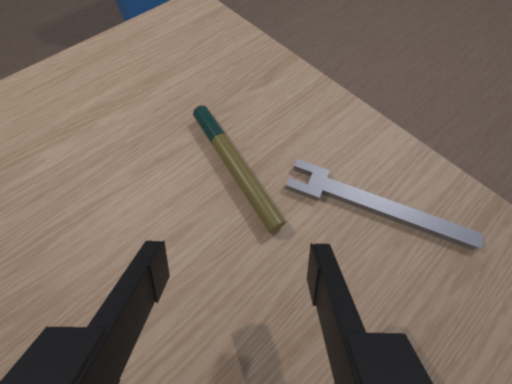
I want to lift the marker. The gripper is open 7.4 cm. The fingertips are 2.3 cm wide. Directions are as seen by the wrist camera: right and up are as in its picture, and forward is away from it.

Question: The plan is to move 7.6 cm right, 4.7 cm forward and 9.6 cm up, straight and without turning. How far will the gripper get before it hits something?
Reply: All the way

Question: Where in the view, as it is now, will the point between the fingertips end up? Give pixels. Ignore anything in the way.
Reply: [351, 106]

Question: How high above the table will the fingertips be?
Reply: 7.0 cm
